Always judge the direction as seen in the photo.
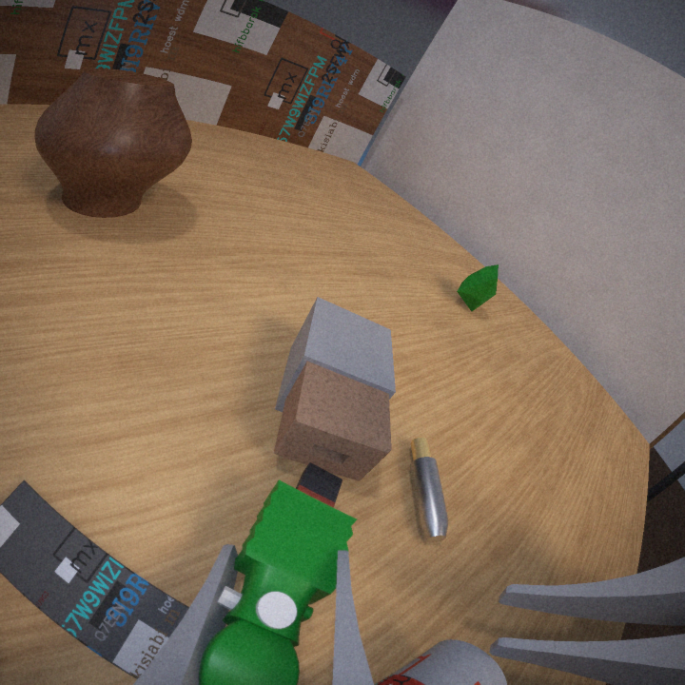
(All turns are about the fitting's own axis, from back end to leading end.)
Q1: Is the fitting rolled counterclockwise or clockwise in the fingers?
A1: Clockwise
